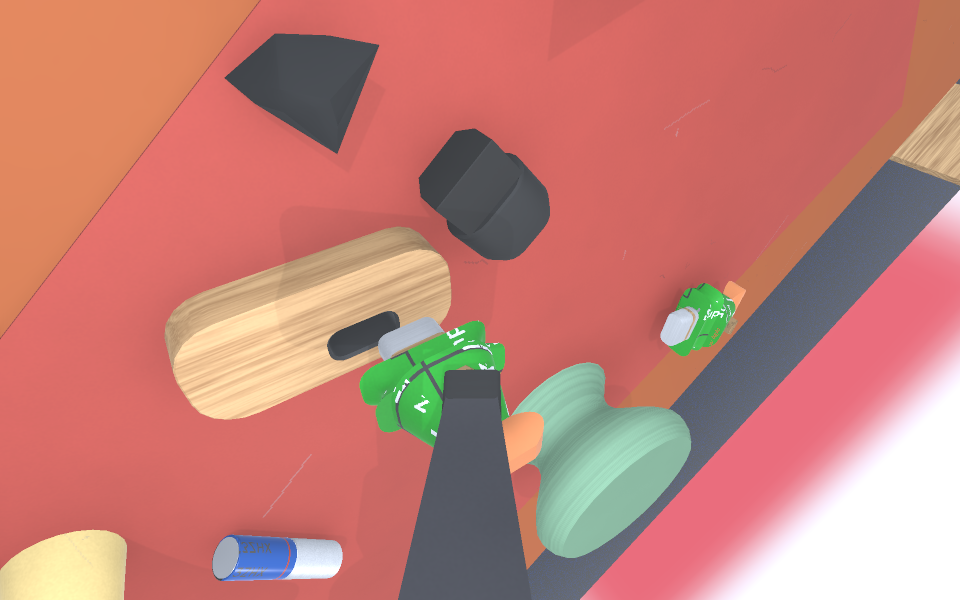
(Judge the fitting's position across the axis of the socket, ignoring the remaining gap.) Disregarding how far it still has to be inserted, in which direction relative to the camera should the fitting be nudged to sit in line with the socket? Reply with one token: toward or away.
toward
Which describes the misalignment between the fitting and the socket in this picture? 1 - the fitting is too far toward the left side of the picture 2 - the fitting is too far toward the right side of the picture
2
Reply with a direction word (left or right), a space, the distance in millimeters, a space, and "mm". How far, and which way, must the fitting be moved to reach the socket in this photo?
left 9.6 mm
